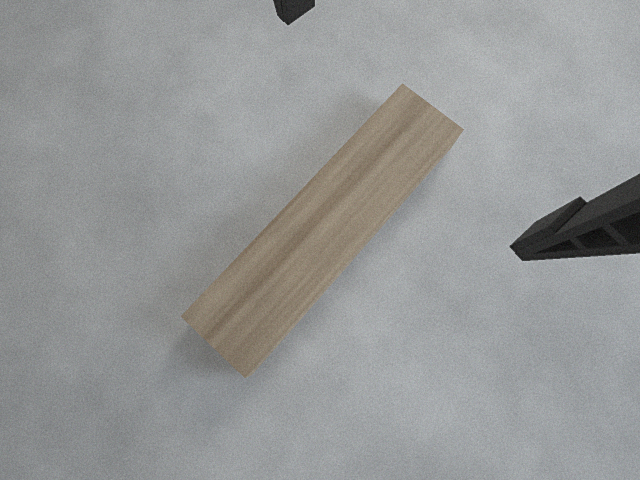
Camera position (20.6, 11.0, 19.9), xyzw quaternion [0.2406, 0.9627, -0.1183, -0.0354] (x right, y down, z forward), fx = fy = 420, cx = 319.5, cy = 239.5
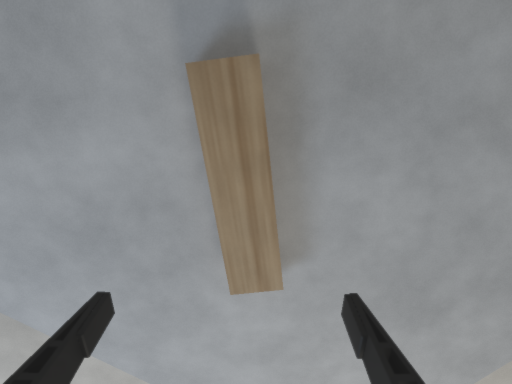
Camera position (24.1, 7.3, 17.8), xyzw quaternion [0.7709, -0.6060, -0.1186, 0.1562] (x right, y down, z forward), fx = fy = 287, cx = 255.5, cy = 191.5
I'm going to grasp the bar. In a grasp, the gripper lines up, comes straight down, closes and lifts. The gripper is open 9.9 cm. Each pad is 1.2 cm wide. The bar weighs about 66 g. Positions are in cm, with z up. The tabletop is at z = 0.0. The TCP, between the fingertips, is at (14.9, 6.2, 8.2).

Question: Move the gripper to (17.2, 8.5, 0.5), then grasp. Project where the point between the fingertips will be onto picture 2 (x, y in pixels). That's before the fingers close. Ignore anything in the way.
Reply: (211, 181)

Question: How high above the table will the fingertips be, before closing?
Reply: 0.5 cm

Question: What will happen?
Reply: It's held firmly, and lifts cleanly.
